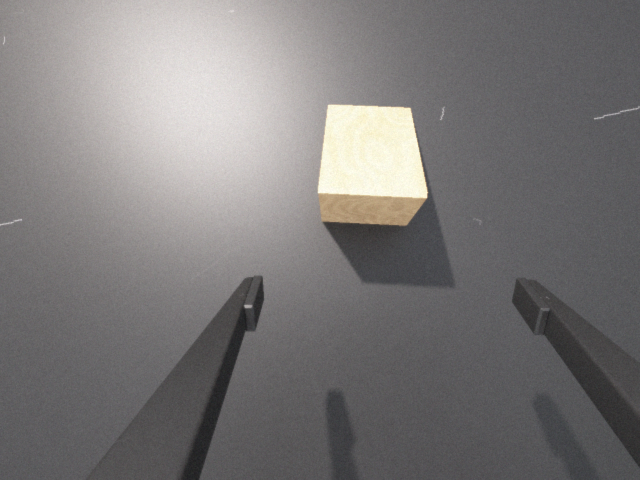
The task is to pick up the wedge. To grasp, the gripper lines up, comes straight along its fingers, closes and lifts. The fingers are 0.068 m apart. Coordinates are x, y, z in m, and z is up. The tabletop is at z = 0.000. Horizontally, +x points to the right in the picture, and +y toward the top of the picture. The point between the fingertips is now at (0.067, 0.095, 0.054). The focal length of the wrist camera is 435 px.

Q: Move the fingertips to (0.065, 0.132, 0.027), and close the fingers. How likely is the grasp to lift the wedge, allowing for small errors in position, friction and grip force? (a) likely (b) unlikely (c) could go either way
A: a

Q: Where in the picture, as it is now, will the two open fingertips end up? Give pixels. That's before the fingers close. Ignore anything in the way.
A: (271, 186) and (466, 186)

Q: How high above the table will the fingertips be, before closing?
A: 0.027 m
